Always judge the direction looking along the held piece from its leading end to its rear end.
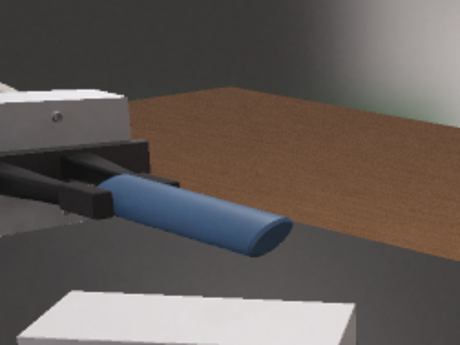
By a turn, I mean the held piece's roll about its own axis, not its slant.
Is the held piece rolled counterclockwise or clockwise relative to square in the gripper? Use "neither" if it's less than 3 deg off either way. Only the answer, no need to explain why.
Counterclockwise
